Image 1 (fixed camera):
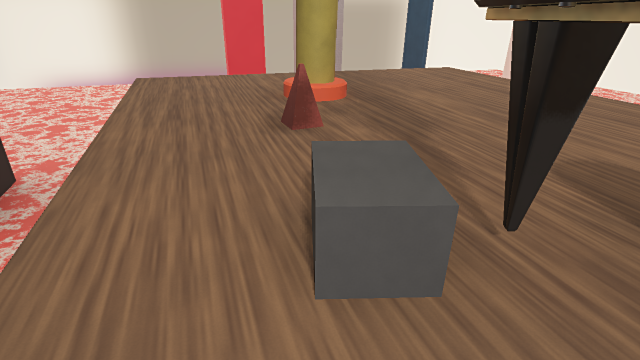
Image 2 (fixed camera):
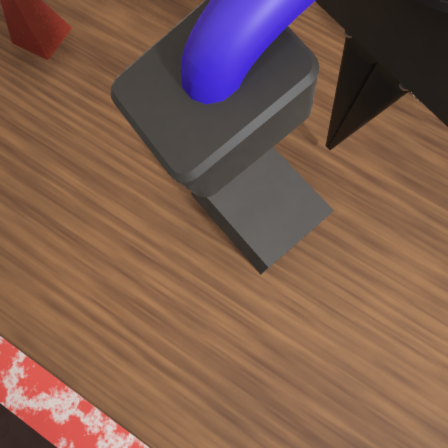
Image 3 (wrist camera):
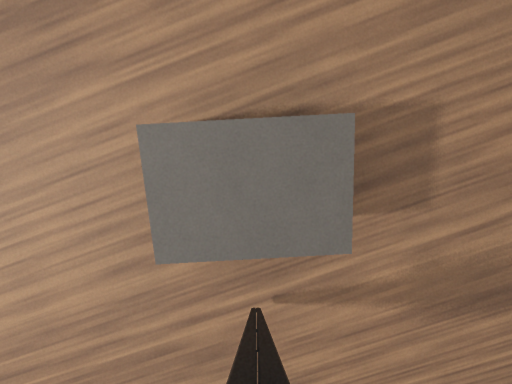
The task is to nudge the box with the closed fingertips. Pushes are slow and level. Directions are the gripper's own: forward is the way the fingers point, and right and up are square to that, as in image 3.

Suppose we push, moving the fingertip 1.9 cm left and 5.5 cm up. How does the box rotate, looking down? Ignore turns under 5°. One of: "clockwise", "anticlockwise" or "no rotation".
clockwise
